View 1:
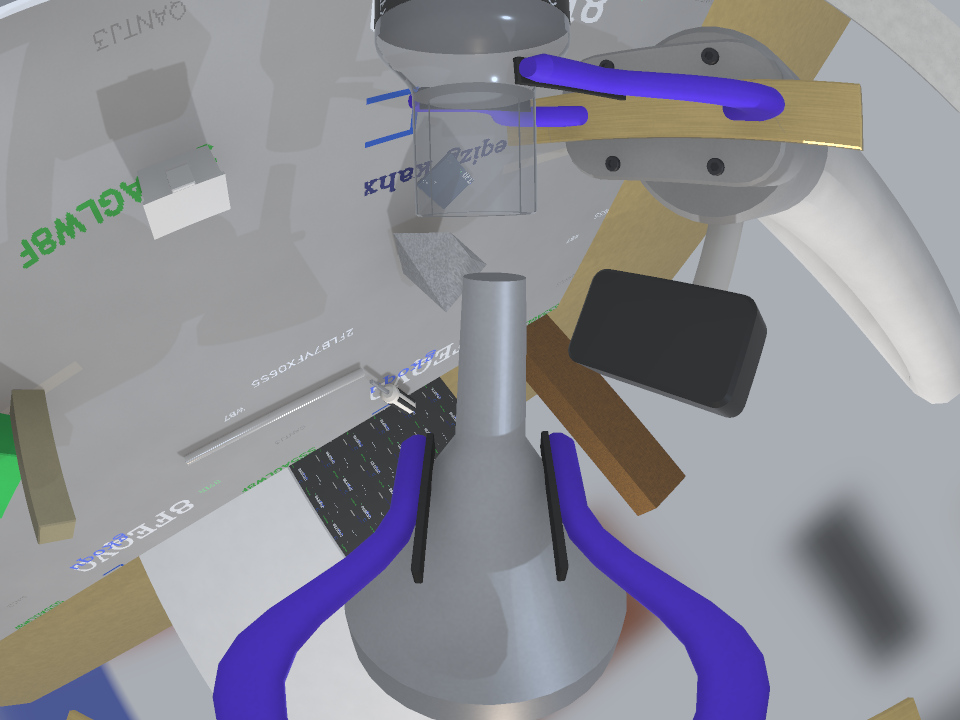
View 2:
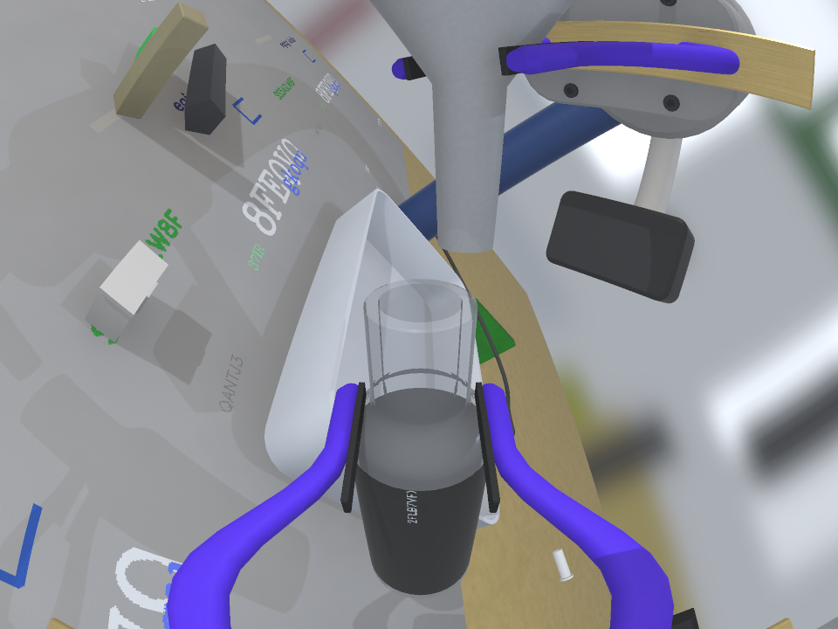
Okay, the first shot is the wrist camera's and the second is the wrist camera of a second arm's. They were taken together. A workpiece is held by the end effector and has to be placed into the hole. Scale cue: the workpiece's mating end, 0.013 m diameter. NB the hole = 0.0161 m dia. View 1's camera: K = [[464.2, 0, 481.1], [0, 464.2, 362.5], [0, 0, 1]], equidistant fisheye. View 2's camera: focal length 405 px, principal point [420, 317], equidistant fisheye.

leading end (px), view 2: [465, 244]
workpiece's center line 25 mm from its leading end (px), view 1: [491, 414]
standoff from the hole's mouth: 0.010 m
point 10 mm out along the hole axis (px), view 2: [420, 251]
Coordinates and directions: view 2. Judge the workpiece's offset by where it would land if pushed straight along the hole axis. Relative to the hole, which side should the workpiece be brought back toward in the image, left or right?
Left
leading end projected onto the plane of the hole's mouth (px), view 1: [493, 215]
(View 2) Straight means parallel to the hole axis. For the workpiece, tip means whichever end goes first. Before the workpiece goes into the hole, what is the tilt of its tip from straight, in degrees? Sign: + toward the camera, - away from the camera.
+2.9°
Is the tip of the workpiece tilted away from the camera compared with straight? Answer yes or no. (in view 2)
no
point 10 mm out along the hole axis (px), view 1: [477, 268]
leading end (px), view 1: [494, 276]
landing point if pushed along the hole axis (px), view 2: [463, 293]
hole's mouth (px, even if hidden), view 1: [476, 213]
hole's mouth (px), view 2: [420, 301]
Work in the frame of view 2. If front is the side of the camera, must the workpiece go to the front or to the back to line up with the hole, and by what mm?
To the front, 4 mm.
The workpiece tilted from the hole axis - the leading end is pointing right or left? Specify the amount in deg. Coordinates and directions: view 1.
2.2° right
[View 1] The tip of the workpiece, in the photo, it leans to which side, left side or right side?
right
